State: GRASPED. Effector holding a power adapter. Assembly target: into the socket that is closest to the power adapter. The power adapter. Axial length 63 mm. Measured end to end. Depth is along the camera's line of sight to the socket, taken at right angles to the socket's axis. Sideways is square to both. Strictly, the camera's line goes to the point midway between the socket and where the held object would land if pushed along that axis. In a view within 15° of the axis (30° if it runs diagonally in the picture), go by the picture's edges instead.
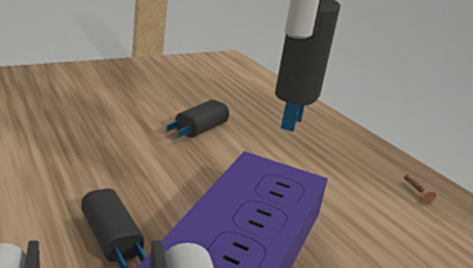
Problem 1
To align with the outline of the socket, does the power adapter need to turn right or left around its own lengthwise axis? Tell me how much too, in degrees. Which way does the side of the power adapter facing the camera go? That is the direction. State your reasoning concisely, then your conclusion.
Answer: Across its tip, its midline runs from (284, 123) to (297, 127)
Matched to the socket, that would run from (284, 123) to (297, 127)
So it's rolled about 0°
=> 0 degrees

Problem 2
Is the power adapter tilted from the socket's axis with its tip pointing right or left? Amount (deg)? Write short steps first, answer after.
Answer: Tip at (291, 125)
30 mm back along its center line: (302, 69)
If it were straight, that would be at (302, 69)
The difference has a component of 0.1 px left
At about 2.25 px/mm, that's 0.1 / 2.25 = 0.0 mm
Its top leans asin(0.0 / 30) = 0° that way
=> 0 degrees
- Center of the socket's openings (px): (259, 218)
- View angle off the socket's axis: 55 degrees
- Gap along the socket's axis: 59.6 mm
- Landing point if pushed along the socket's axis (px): (270, 221)
